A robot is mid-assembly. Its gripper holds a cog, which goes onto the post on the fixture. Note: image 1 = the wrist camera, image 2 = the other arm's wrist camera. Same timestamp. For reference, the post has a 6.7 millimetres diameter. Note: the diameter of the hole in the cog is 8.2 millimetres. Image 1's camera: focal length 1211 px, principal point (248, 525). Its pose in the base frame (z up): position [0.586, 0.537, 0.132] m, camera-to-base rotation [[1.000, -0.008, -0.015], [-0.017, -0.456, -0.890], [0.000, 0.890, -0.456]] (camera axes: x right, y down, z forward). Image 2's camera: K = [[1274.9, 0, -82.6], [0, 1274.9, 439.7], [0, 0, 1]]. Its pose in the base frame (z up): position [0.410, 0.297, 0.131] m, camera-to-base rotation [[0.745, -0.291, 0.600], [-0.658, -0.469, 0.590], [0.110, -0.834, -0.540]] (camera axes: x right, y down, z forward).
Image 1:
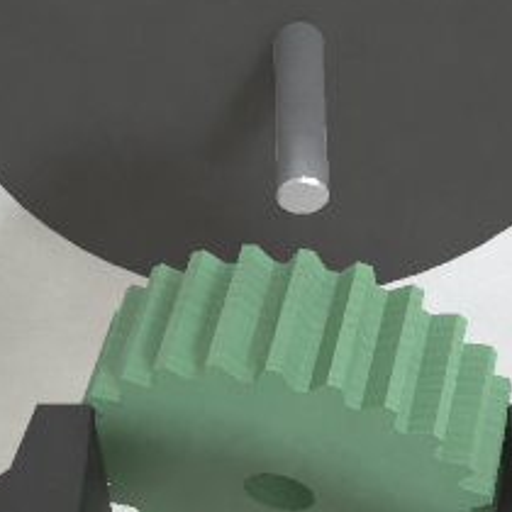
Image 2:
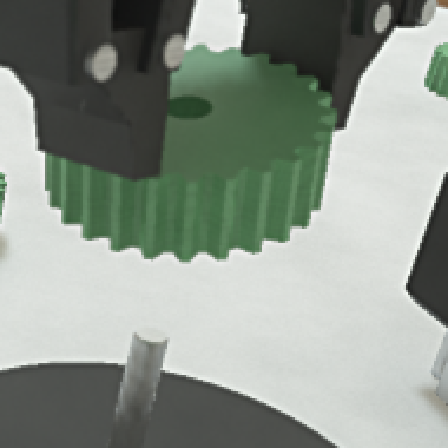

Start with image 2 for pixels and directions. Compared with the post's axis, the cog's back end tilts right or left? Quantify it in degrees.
8° left

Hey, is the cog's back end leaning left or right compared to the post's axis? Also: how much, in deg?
8° left

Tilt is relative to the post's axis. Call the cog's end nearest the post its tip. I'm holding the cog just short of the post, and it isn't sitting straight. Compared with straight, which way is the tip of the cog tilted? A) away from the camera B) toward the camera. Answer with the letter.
A

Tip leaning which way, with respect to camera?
Away from the camera.

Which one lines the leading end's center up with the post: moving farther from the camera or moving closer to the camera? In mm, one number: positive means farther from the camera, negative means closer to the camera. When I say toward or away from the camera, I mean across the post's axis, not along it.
-1

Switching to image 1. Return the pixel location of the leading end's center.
(307, 384)

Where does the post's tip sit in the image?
(302, 198)

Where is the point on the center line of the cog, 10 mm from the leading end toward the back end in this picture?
(288, 456)

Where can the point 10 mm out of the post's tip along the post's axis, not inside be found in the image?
(304, 260)

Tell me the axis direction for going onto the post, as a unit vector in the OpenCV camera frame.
[0.00, -0.89, 0.46]

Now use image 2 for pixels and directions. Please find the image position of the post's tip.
(151, 334)

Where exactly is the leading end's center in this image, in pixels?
(181, 184)

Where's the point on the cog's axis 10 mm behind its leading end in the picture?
(186, 133)

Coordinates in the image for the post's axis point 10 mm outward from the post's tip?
(163, 286)

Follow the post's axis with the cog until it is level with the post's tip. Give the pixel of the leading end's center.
(147, 332)

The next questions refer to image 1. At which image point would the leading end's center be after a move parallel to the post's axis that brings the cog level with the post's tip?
(302, 192)

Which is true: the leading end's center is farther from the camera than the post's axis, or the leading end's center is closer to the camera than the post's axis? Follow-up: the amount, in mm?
1 mm closer

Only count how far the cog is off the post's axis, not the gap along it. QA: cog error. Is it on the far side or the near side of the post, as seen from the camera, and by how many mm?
Near side, 1 mm
